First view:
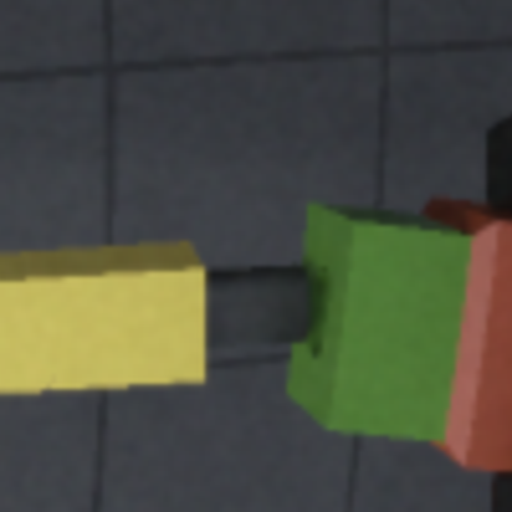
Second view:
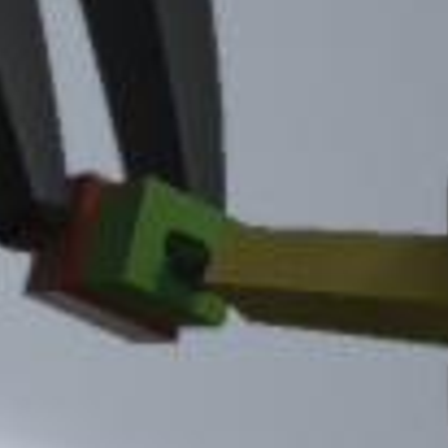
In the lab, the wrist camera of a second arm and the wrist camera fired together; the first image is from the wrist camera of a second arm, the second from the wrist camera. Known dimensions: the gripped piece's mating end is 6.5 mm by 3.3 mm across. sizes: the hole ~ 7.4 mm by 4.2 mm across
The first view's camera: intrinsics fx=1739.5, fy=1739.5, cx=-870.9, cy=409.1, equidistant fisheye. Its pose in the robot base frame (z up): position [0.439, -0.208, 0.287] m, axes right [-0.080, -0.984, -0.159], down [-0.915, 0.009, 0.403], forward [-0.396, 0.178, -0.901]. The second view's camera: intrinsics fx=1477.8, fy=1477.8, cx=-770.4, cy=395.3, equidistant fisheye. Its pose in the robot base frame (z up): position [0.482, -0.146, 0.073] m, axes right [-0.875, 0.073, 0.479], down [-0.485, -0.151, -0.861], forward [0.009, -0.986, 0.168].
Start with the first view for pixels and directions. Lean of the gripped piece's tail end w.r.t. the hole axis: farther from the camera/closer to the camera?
farther
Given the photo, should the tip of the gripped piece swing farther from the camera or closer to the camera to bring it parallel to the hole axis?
farther
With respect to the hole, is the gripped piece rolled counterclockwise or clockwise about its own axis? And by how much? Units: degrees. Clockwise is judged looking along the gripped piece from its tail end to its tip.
10° clockwise
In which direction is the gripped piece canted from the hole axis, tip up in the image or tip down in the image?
up
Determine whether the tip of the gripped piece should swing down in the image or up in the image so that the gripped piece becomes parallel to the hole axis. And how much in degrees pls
9° down
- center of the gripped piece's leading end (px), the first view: (304, 303)
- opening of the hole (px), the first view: (319, 311)
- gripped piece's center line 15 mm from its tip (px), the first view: (133, 314)
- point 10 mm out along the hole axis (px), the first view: (206, 299)
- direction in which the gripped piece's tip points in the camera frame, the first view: [0.90, -0.05, -0.43]
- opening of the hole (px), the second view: (187, 251)
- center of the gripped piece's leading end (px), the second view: (184, 271)
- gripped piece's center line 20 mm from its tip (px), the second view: (301, 279)
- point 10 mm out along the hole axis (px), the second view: (234, 246)
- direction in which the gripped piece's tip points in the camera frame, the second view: [-0.09, -0.12, 0.99]
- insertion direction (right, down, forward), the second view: [0.04, -0.02, 1.00]
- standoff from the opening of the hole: 0.6 mm
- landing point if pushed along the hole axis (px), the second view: (181, 271)
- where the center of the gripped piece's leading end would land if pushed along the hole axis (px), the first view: (311, 304)
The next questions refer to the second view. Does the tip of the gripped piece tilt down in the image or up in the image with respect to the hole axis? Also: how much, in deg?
6° up
